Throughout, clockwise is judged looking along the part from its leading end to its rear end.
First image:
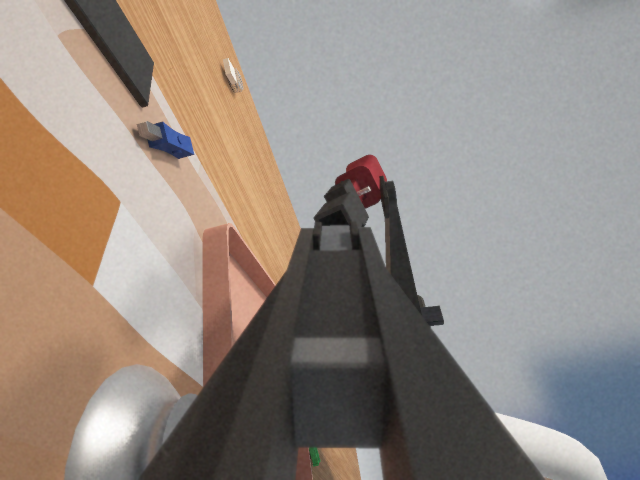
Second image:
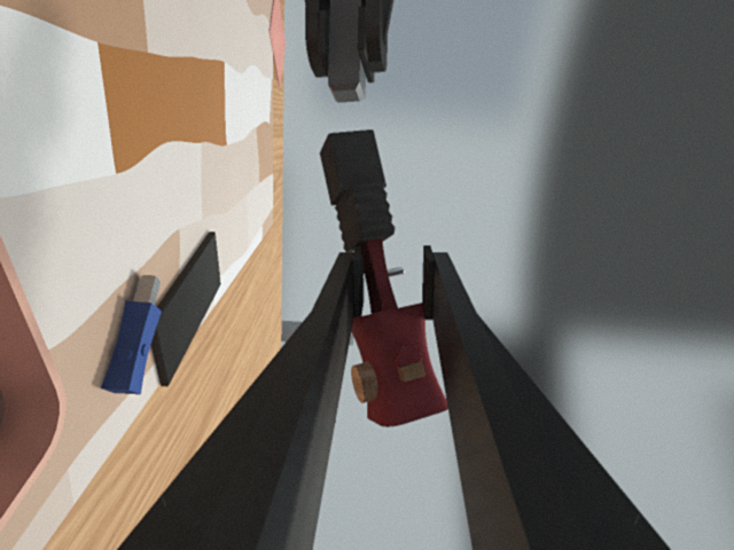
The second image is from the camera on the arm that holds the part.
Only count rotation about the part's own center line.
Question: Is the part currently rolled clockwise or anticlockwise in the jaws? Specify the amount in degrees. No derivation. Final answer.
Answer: anticlockwise, 20.8°

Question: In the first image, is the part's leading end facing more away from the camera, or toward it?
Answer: toward
